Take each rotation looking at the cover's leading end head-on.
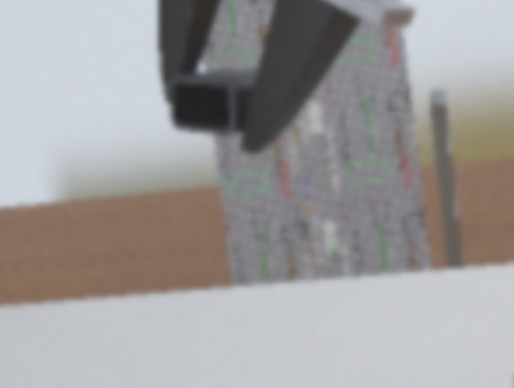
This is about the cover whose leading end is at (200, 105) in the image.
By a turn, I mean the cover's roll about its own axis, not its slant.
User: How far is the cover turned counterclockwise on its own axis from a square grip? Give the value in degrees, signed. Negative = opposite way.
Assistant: 20
